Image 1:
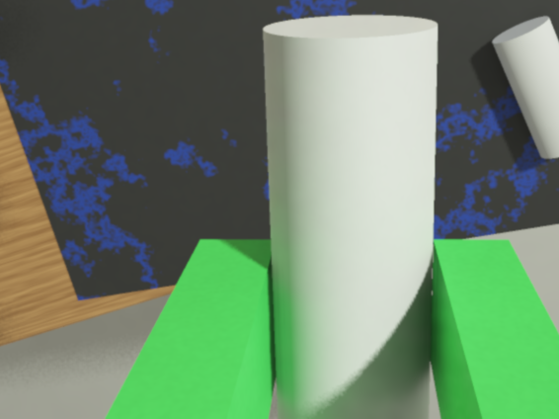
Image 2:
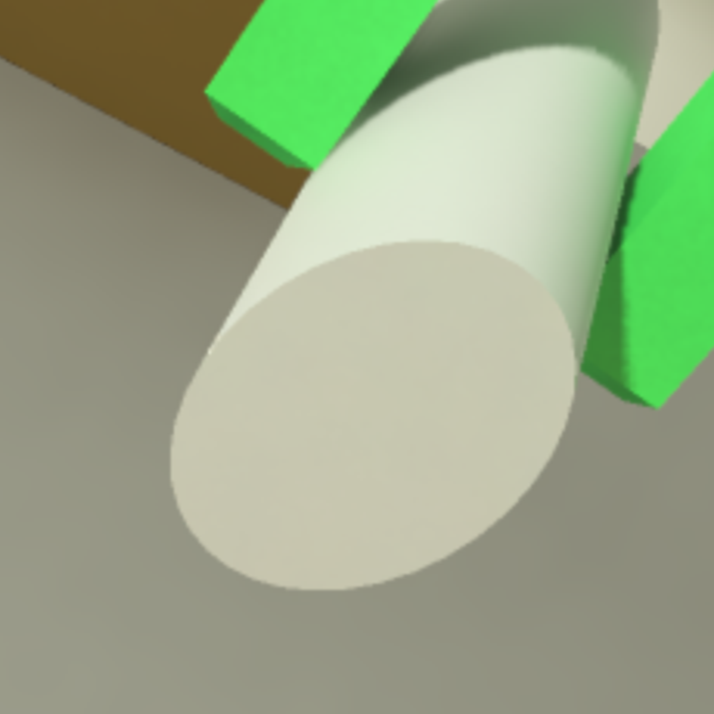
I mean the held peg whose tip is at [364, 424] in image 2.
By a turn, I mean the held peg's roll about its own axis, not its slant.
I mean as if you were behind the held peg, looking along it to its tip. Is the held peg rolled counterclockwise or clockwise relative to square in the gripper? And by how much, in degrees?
Counterclockwise, 11.5 degrees
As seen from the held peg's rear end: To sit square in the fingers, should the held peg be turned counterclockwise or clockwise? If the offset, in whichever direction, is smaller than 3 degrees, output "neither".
Clockwise
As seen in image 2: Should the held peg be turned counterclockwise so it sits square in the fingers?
Yes
